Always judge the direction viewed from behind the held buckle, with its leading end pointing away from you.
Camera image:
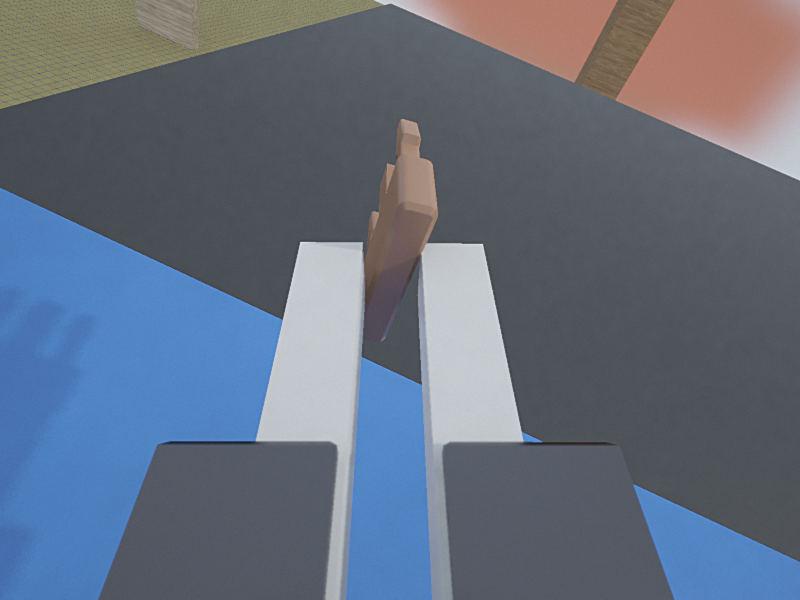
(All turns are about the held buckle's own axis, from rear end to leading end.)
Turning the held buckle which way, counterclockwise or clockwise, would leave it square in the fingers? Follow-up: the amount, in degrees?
counterclockwise, 15.6°

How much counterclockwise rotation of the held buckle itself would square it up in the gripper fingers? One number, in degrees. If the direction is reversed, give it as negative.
+15.6
